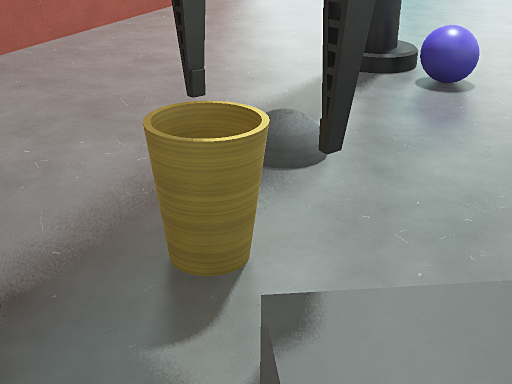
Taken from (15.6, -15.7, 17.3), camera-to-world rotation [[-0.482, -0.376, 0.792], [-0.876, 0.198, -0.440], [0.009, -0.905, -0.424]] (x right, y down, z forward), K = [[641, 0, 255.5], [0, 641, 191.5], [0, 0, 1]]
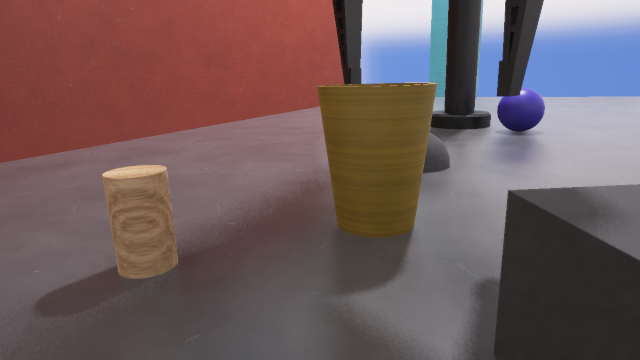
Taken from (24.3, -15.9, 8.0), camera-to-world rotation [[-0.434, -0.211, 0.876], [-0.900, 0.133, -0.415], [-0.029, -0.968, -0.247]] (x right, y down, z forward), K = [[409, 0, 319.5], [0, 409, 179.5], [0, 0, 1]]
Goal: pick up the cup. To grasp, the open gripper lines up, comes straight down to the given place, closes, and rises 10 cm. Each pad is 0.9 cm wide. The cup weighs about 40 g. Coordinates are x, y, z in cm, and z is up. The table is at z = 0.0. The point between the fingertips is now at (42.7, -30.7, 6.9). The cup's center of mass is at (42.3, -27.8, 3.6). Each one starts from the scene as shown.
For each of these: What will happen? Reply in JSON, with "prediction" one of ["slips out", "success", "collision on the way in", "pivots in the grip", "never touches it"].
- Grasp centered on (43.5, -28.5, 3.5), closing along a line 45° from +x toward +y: {"prediction": "success"}
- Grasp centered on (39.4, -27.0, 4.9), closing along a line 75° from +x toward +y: {"prediction": "slips out"}
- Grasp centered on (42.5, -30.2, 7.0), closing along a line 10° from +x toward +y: {"prediction": "slips out"}
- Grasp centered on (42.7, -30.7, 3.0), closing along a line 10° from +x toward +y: {"prediction": "slips out"}
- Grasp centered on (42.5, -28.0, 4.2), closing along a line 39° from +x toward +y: {"prediction": "success"}
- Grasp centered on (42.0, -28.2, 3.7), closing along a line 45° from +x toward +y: {"prediction": "success"}
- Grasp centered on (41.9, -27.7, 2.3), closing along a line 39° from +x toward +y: {"prediction": "success"}
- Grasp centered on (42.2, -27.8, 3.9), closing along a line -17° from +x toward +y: {"prediction": "success"}
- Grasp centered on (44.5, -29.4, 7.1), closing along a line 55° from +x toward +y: {"prediction": "slips out"}
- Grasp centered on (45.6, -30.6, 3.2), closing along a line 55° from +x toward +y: {"prediction": "never touches it"}
